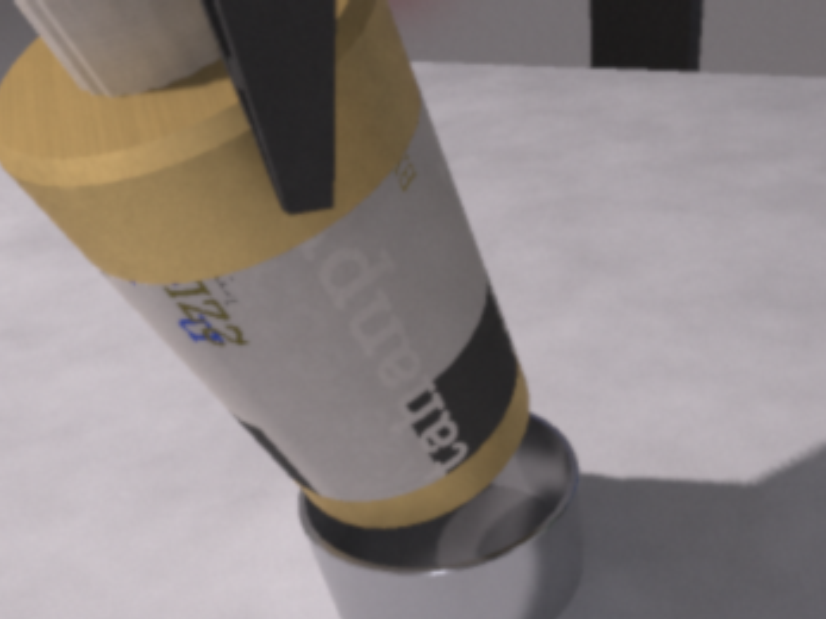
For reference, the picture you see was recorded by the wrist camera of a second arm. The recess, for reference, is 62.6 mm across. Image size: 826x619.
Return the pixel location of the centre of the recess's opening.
(439, 474)
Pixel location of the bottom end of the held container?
(413, 427)
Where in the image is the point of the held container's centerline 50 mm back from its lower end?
(296, 235)
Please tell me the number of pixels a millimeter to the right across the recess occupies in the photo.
4.3
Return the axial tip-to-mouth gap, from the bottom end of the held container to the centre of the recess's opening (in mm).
13 mm
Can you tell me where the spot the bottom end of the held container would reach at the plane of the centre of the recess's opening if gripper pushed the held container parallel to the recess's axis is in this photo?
(425, 474)
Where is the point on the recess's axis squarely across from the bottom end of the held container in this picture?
(428, 427)
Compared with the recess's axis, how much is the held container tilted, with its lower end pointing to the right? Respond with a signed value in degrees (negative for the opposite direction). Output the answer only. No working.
13
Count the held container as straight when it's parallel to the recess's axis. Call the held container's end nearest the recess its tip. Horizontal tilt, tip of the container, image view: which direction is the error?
Right
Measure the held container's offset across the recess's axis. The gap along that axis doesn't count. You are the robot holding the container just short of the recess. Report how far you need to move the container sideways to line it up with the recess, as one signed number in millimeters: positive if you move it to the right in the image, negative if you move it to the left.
+3 mm
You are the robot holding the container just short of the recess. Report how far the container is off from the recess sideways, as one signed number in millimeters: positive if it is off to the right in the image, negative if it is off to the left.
-3 mm
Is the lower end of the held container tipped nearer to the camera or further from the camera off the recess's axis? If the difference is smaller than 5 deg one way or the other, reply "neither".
further
